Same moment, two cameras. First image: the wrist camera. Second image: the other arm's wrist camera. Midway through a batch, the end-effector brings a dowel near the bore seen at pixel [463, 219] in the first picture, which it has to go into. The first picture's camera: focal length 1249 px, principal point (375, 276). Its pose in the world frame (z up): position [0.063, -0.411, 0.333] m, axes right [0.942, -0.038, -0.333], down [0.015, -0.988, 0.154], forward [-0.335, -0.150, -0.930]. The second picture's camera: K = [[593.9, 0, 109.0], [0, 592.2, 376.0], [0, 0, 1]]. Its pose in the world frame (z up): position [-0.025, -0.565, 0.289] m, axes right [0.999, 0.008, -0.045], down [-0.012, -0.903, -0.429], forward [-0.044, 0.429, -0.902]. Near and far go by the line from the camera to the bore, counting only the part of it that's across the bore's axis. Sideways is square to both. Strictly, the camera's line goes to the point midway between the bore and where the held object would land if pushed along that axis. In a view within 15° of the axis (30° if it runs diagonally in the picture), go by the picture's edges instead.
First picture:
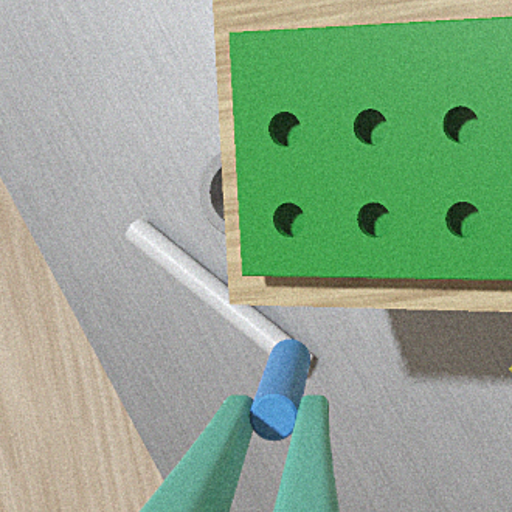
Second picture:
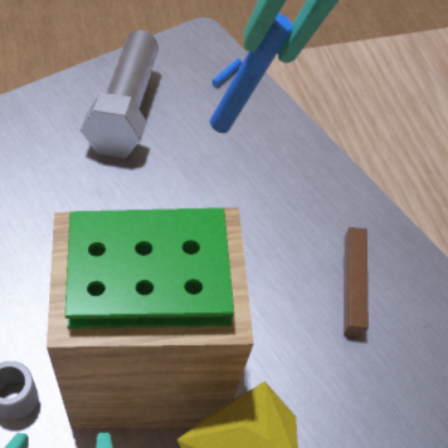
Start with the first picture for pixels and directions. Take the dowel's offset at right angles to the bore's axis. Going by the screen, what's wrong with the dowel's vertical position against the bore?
It's low
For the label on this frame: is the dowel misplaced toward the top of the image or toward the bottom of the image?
Bottom
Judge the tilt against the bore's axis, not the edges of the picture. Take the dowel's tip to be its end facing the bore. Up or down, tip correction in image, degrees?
Down 9°
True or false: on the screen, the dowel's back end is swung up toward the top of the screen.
False
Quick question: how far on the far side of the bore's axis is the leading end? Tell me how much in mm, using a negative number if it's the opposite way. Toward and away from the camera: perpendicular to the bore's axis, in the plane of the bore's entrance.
+4.9
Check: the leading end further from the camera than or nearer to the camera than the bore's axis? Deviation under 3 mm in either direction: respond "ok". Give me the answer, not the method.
further
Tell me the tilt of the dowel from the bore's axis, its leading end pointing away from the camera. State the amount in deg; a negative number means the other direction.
+17
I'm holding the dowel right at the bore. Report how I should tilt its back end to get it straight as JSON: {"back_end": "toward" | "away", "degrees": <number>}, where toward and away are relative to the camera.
{"back_end": "away", "degrees": 17}
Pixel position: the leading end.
(290, 358)
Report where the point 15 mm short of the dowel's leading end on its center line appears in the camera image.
(282, 387)
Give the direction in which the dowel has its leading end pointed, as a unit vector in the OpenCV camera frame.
[0.00, -0.17, 0.98]
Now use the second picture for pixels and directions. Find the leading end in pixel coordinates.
(219, 125)
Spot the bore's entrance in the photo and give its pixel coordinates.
(193, 286)
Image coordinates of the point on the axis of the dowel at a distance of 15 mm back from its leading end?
(249, 74)
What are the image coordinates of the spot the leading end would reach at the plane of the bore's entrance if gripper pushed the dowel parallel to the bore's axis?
(191, 307)
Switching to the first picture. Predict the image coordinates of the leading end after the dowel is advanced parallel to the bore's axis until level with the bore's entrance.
(459, 266)
